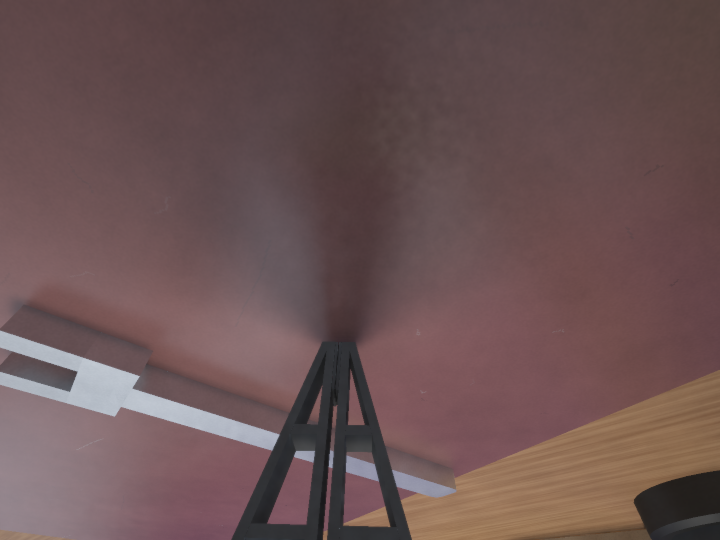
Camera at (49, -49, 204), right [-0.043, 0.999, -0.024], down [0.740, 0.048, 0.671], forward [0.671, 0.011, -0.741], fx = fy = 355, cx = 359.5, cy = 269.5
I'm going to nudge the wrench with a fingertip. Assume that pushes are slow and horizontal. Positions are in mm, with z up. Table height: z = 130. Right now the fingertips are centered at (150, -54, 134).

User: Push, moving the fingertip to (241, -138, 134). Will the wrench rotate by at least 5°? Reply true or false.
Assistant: true

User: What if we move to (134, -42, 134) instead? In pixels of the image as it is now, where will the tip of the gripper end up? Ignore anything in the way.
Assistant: (376, 321)

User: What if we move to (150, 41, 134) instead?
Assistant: (616, 363)
